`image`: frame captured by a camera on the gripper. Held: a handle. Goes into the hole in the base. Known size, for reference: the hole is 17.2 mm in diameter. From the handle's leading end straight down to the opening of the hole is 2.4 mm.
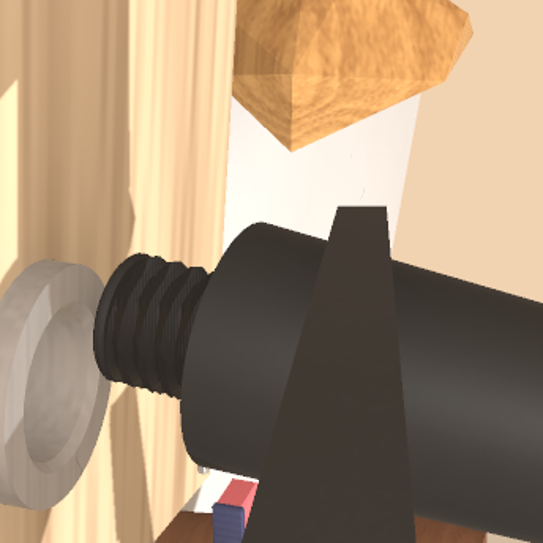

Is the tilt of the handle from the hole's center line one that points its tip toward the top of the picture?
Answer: yes

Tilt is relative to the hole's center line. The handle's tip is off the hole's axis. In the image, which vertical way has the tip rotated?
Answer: Up

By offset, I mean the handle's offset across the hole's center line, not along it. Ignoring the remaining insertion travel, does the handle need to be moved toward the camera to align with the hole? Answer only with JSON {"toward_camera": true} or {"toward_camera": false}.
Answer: {"toward_camera": true}

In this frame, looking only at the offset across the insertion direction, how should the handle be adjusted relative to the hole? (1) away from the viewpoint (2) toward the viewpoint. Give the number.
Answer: 2

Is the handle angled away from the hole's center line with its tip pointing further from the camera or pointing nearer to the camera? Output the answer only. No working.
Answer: further

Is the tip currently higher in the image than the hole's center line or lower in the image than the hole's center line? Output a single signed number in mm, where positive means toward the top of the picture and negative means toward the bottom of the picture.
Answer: 9.2

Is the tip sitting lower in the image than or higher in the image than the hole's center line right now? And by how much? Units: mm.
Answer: higher, 9.2 mm
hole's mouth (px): [64, 387]
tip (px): [125, 316]
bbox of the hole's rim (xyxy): [28, 311, 96, 464]
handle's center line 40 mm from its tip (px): [450, 401]
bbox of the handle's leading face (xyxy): [92, 255, 154, 375]
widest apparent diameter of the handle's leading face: 123 px
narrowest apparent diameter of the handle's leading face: 54 px
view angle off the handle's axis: 64.6 deg
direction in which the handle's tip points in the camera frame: [-0.95, -0.25, 0.20]
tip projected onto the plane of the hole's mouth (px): [105, 312]
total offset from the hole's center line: 12.2 mm
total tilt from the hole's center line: 6.8 deg
